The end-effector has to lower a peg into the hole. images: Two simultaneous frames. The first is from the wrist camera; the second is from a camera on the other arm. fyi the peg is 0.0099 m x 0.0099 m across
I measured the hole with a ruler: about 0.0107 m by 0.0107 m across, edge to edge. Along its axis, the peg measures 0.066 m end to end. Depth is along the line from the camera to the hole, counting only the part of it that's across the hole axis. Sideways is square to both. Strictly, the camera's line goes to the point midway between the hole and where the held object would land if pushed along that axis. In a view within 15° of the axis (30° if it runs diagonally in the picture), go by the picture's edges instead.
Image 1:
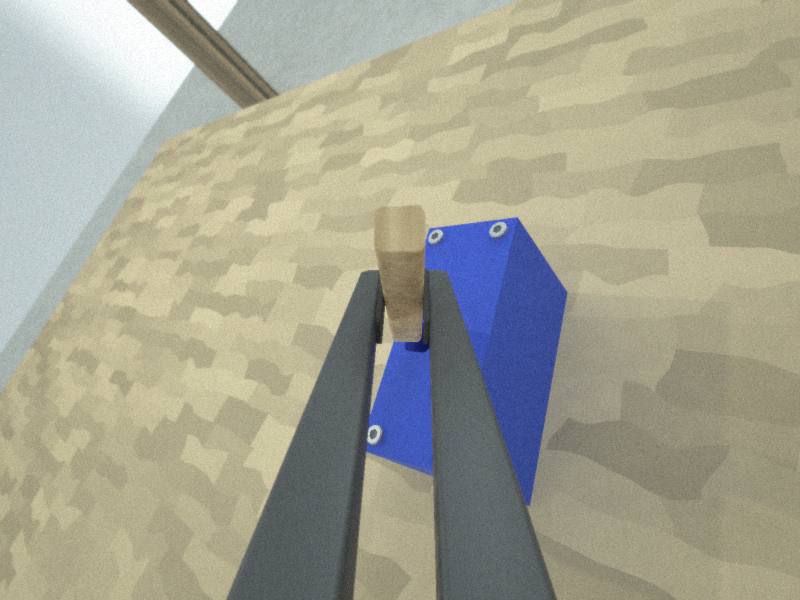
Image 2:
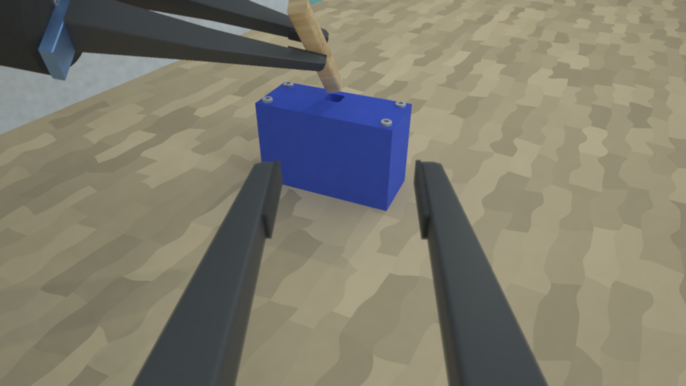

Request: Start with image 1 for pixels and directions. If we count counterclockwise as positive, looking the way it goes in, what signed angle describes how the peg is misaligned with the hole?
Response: 15°

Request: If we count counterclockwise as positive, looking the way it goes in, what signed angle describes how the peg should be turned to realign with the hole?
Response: -15°

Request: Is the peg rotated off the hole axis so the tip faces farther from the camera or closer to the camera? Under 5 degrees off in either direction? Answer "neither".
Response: Farther
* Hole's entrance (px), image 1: (419, 337)
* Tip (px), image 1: (406, 327)
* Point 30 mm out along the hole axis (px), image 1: (365, 296)
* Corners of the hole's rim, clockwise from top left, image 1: (411, 322), (436, 323), (427, 353), (402, 350)
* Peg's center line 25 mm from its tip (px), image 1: (404, 301)
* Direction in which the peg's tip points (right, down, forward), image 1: [0.03, 0.35, 0.94]
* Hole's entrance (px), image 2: (334, 97)
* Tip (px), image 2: (334, 85)
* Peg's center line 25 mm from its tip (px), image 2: (322, 59)
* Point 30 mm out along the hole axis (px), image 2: (334, 49)
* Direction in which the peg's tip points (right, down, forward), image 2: [0.25, 0.38, 0.89]
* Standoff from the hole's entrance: 8.0 mm
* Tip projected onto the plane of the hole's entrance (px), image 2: (334, 97)
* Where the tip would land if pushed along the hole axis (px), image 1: (419, 337)
